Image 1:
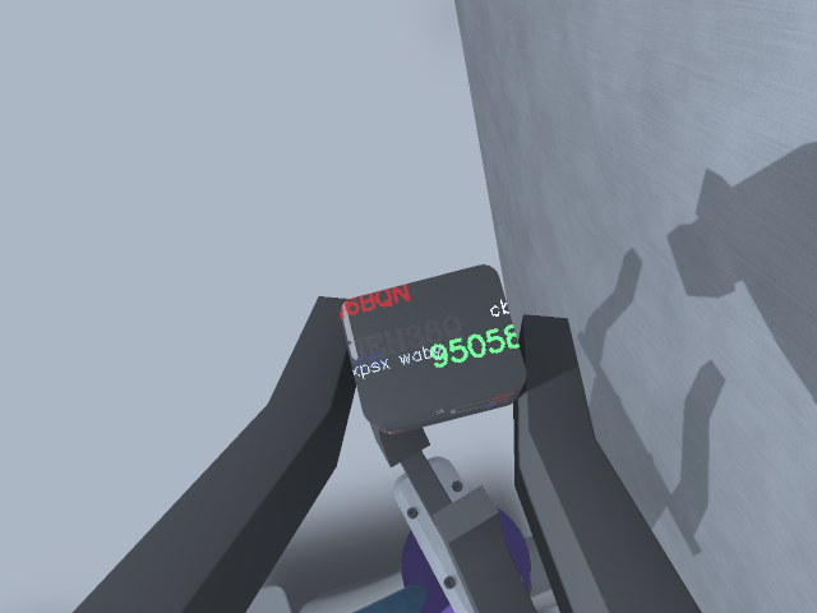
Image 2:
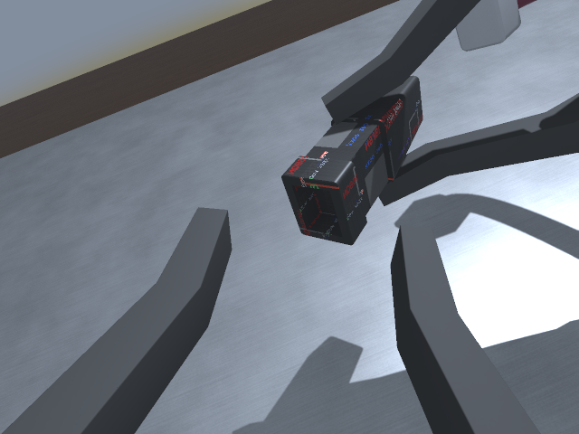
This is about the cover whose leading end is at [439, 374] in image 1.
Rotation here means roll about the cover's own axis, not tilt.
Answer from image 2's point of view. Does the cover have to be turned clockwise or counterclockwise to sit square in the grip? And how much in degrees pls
counterclockwise, 20°

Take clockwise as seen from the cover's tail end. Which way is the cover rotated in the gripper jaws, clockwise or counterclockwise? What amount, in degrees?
counterclockwise, 20°

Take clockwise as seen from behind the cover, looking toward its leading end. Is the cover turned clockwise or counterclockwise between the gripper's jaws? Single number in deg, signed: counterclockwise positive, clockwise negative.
20
